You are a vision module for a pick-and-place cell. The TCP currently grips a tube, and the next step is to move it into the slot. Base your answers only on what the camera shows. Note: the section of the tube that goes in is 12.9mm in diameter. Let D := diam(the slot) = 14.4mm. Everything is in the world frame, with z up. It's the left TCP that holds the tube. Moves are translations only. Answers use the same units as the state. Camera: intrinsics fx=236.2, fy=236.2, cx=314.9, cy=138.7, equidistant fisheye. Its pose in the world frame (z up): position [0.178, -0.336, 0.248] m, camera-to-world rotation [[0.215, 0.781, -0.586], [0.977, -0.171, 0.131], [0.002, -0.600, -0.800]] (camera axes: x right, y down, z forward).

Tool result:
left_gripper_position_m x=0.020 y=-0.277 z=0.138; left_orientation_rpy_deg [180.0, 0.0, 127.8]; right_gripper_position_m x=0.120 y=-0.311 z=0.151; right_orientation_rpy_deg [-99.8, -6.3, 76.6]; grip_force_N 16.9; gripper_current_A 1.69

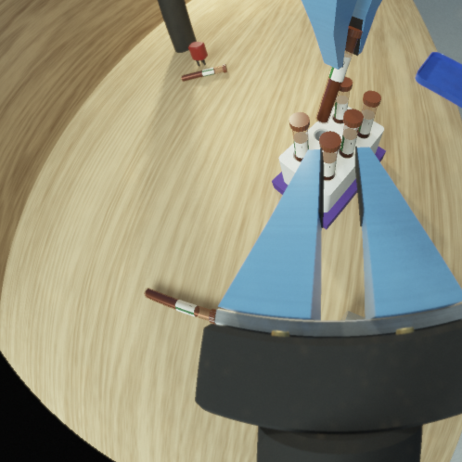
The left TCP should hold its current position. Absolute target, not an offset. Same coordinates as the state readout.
x=0.020 y=-0.277 z=0.138
